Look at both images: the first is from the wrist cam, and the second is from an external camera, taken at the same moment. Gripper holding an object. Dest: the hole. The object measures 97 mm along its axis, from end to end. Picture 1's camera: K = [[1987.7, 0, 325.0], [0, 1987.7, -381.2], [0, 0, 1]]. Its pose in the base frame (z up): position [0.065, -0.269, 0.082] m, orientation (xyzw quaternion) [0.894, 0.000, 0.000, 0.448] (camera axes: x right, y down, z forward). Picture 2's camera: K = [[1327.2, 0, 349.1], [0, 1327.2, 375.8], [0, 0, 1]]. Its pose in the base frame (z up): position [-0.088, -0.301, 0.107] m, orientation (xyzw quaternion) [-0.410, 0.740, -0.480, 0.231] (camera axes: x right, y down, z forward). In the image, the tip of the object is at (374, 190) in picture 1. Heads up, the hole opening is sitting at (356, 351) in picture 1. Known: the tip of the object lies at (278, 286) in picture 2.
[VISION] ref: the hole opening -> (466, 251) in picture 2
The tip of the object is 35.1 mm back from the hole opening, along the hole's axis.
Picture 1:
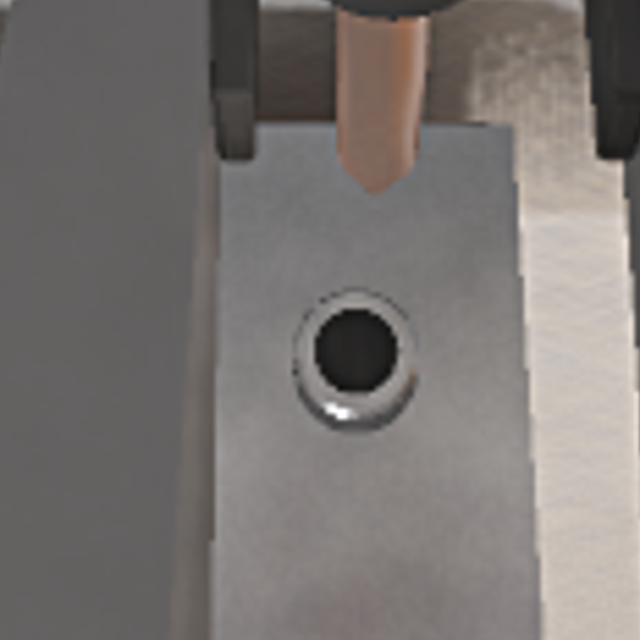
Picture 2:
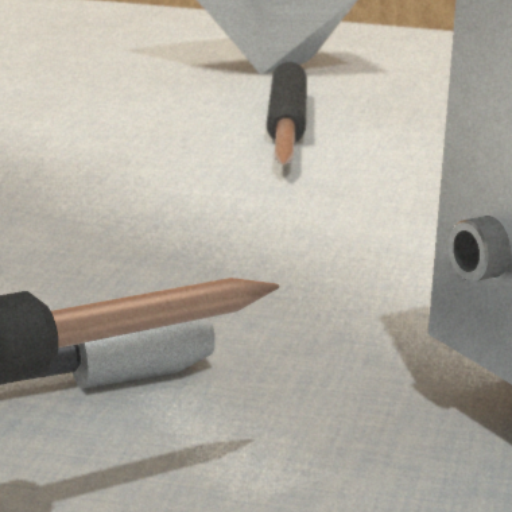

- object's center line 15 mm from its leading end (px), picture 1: (380, 99)
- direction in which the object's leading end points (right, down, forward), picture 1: [0.00, 0.60, 0.80]
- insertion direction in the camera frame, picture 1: [0.00, 0.60, 0.80]
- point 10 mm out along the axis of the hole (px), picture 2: (416, 261)
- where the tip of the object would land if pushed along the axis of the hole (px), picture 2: (463, 249)
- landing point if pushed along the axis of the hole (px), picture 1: (365, 351)
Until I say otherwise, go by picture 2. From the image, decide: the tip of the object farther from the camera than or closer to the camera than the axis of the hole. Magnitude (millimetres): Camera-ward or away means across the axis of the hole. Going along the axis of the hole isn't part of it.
0.7 mm farther
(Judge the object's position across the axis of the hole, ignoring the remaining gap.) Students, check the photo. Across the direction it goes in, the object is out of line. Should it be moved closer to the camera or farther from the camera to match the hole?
Closer
